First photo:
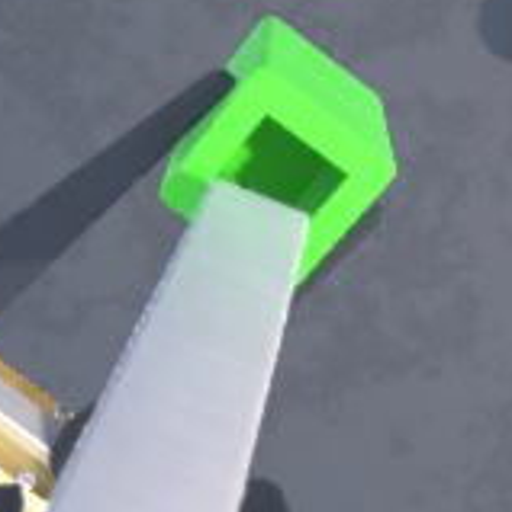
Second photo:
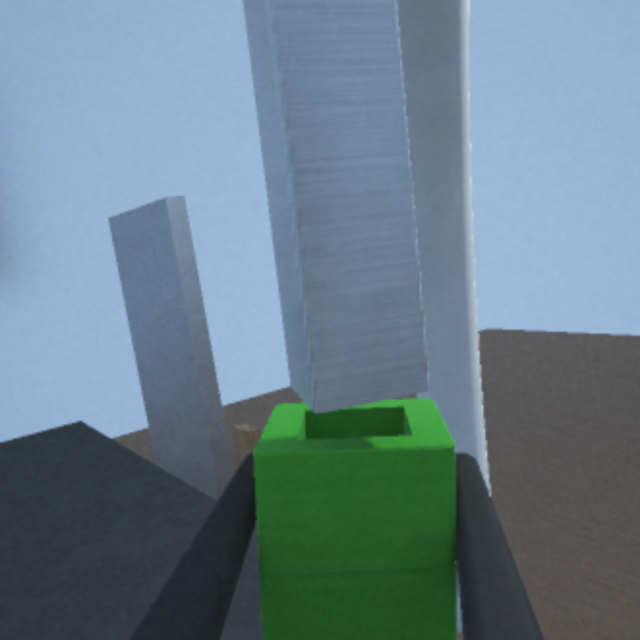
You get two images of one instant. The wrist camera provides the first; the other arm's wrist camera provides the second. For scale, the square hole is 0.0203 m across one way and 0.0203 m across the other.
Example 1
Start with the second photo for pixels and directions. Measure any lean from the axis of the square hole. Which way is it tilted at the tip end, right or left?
right

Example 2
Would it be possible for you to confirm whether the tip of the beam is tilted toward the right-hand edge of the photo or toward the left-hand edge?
It is tilted toward the right-hand edge.

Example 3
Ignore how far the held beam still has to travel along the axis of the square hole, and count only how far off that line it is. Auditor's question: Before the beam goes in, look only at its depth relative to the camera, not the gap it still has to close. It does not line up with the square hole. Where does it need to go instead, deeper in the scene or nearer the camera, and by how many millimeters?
Deeper in the scene, 10.3 mm

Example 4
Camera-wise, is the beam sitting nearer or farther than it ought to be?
nearer

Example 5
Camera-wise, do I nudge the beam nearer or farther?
farther

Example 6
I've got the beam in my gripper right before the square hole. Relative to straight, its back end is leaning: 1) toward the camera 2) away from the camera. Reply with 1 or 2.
1

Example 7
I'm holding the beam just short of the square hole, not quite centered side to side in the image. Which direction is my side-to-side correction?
Leftward.
